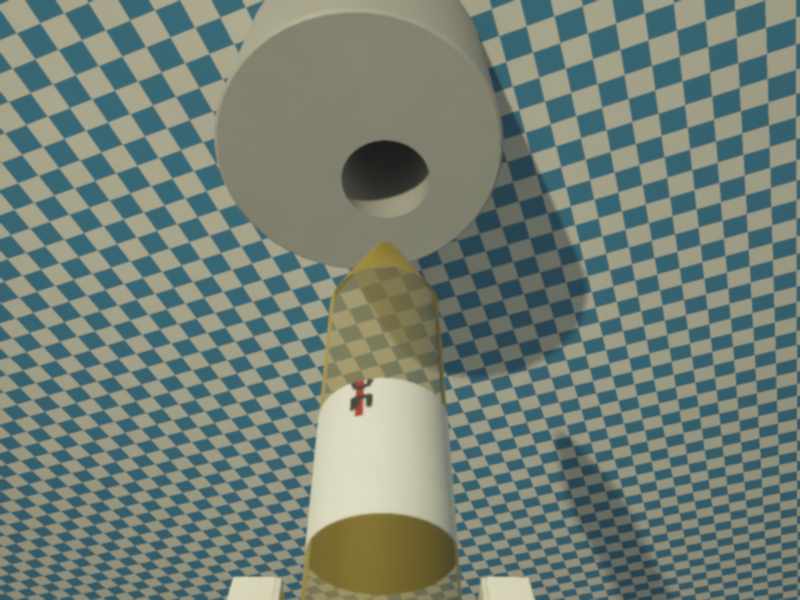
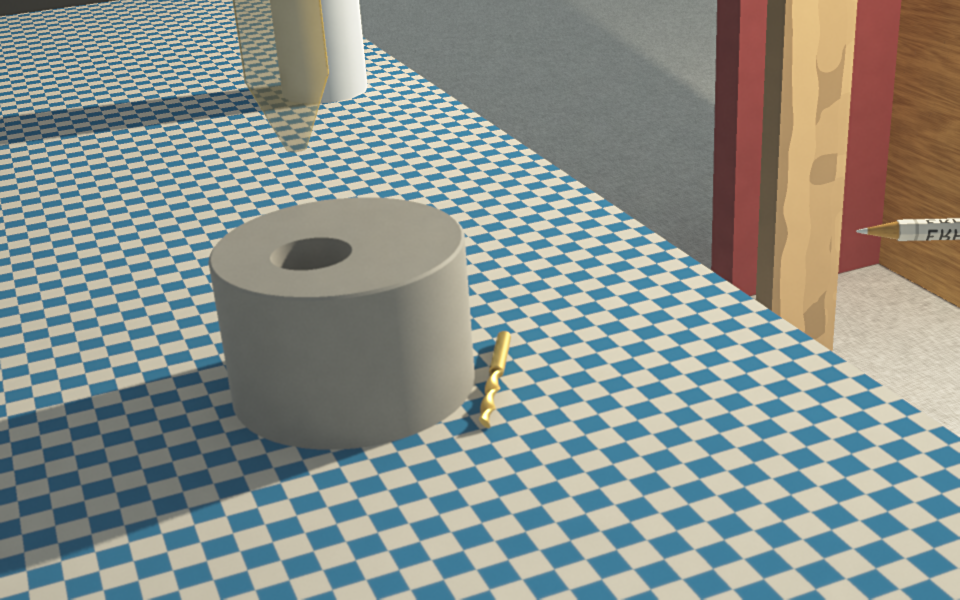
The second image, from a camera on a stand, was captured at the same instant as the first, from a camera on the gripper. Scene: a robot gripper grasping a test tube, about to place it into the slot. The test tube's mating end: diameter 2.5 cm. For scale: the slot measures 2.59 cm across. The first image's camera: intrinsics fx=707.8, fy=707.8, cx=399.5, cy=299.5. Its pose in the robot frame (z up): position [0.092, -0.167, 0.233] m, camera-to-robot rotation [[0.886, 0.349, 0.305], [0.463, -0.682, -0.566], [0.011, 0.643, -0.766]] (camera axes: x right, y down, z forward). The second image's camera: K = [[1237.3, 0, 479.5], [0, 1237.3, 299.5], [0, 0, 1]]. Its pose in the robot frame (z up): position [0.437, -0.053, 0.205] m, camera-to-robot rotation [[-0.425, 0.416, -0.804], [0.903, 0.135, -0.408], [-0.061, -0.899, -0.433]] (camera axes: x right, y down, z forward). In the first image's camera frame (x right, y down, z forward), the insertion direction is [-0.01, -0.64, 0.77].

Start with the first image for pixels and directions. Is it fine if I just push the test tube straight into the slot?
Yes. It's lined up and straight, so slide it straight in.
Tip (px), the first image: (384, 251)
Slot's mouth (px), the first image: (385, 180)
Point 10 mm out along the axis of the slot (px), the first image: (385, 198)
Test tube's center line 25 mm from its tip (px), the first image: (384, 316)
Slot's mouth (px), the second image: (311, 253)
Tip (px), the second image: (296, 148)
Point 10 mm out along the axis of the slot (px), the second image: (307, 224)
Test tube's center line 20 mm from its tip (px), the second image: (288, 84)
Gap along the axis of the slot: 35 mm
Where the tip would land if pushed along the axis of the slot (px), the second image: (310, 253)
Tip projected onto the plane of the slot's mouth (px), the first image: (385, 181)
